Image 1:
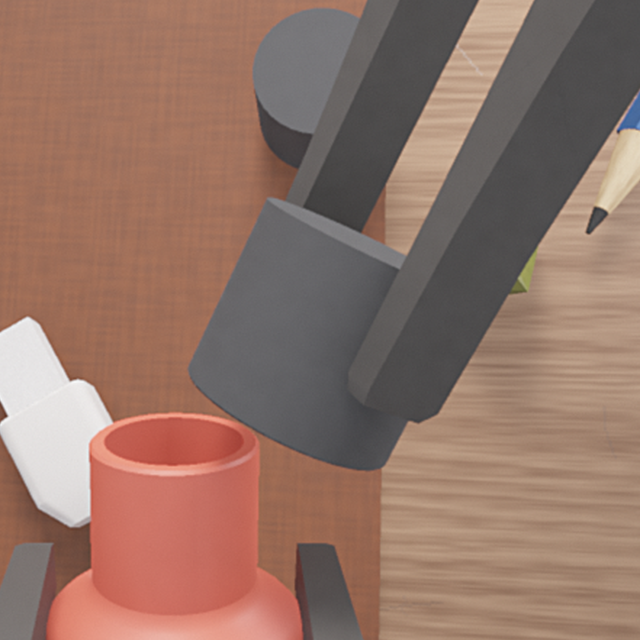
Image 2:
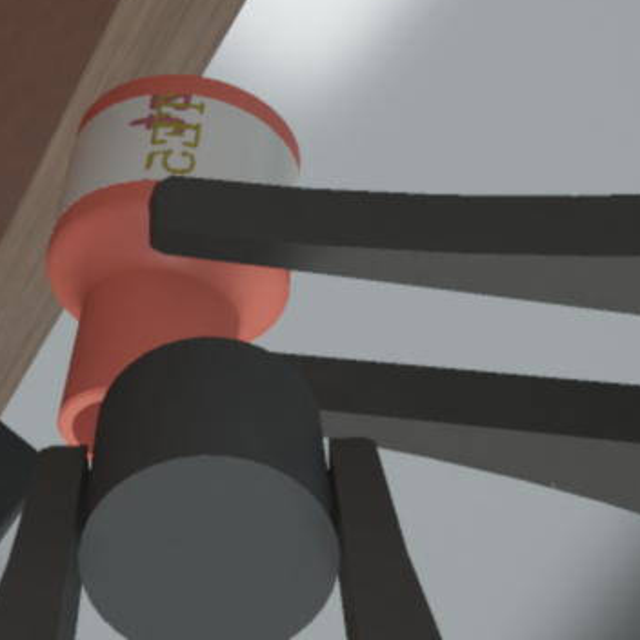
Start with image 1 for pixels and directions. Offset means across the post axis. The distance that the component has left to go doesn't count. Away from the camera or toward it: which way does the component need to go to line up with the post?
away

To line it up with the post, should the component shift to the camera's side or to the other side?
the other side

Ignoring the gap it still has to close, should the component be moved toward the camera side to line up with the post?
No

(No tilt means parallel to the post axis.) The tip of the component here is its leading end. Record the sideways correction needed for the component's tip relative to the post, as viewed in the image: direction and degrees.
Right, 24.3°

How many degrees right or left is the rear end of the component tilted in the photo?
24.3° right.

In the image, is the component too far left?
No
